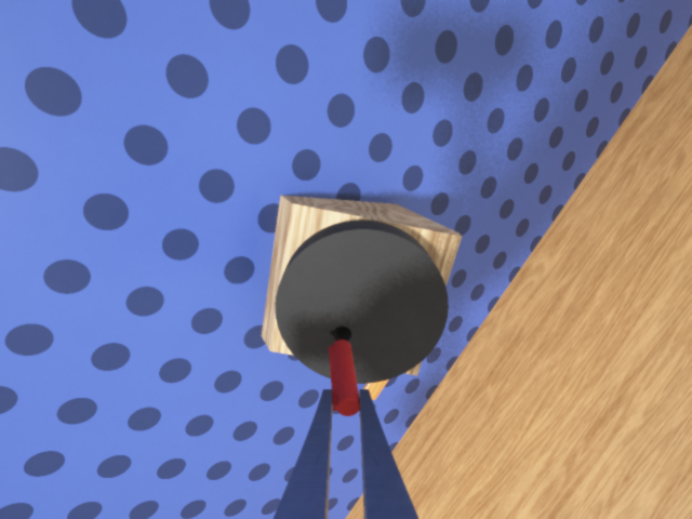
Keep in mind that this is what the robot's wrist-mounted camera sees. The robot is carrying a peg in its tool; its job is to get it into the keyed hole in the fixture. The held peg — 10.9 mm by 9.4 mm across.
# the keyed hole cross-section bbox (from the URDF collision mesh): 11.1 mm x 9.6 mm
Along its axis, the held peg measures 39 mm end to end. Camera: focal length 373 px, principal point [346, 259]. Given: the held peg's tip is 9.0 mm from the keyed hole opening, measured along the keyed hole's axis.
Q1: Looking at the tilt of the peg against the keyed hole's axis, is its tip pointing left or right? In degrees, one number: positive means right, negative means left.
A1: -5
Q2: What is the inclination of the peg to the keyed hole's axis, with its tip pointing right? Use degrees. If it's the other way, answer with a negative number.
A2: -5
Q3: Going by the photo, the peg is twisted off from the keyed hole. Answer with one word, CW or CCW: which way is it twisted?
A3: CCW
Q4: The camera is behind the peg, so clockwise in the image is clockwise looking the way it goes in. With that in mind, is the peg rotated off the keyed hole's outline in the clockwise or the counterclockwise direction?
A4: It's rotated off in the counterclockwise direction.
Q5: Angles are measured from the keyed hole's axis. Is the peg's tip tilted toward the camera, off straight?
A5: Yes.
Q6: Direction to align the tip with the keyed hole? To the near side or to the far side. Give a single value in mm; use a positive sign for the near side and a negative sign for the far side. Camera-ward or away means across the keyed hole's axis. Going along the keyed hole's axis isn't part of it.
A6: 2
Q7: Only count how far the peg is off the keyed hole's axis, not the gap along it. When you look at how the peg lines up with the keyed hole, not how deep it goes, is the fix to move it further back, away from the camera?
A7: No
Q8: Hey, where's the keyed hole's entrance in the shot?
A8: [342, 334]
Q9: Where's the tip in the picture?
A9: [341, 347]
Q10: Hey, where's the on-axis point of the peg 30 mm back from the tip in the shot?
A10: [346, 392]
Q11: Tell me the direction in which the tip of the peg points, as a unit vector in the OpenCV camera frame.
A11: [-0.09, -0.41, 0.91]
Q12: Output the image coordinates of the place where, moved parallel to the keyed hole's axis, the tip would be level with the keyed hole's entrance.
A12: [341, 337]
